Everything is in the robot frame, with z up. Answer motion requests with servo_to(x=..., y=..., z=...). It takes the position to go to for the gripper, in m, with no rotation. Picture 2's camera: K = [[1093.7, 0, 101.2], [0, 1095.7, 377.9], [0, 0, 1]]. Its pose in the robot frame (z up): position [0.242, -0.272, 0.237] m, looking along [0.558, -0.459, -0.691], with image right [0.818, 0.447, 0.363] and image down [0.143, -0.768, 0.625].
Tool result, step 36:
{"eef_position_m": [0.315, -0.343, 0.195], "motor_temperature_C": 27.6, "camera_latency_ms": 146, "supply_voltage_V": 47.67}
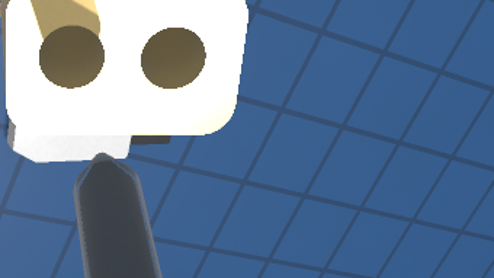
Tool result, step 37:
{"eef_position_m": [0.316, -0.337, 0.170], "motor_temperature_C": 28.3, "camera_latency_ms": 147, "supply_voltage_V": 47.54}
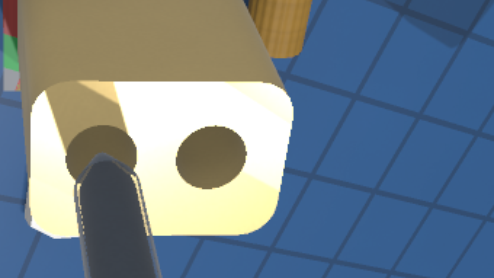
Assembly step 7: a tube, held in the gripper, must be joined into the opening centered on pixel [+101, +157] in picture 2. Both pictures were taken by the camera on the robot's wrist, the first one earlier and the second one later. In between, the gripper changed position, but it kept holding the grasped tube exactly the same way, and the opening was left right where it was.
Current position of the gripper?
[0.316, -0.337, 0.170]
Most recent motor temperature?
28.3 C
